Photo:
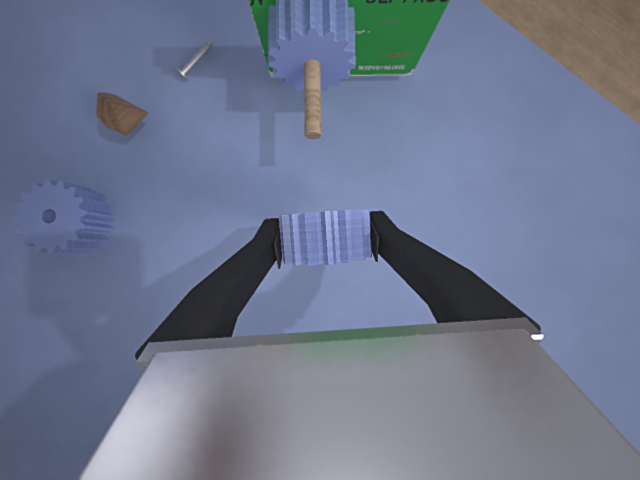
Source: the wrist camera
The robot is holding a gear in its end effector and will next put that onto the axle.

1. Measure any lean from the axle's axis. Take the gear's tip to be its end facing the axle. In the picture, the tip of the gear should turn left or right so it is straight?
right
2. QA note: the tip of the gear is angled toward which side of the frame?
Left
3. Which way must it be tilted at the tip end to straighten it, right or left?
right
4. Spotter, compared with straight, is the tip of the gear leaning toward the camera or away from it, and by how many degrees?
Toward the camera, 7°
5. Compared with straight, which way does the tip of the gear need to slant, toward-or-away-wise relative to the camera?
Away from the camera
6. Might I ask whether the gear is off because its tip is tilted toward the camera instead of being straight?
Yes
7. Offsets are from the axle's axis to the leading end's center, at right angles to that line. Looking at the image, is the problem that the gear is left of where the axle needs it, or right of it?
It's right of it.
